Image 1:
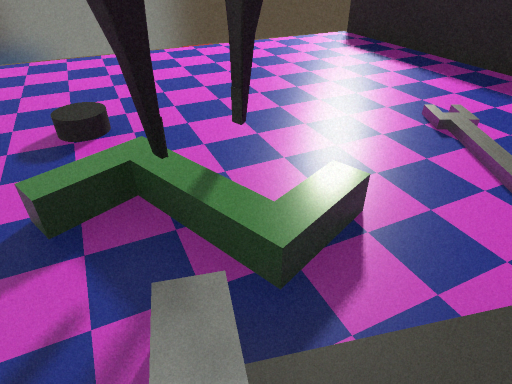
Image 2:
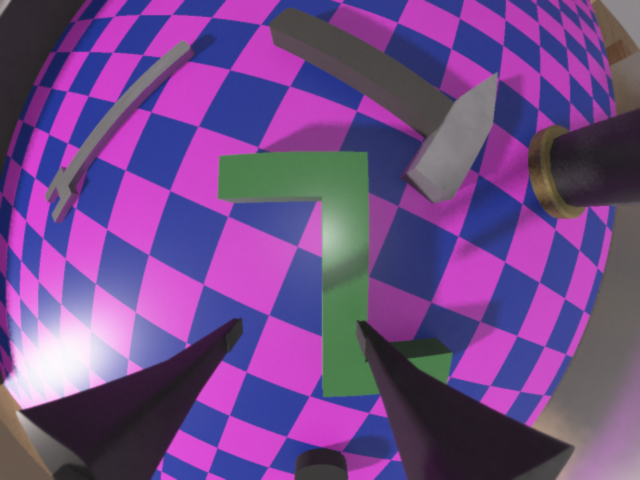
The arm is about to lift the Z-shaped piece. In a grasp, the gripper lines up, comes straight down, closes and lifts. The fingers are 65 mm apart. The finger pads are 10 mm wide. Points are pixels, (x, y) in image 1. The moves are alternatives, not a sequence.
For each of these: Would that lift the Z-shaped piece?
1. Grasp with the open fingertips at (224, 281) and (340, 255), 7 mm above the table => No
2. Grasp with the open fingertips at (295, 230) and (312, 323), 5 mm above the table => No
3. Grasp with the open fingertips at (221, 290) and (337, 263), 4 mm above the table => No
